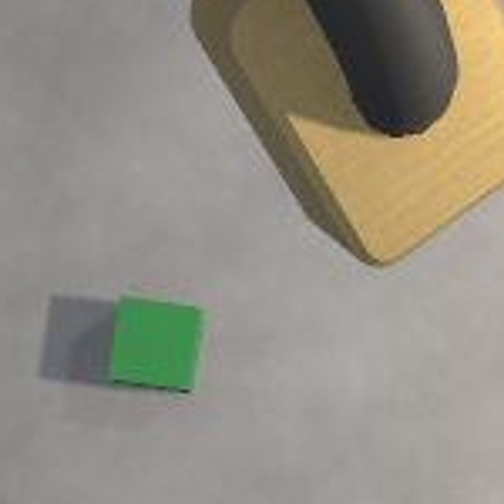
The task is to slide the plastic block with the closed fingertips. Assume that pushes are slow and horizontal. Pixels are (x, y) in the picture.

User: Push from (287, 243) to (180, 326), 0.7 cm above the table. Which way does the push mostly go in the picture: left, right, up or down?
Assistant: left

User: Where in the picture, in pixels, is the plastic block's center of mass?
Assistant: (157, 345)

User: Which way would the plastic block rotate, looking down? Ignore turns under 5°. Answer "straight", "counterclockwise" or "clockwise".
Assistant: straight
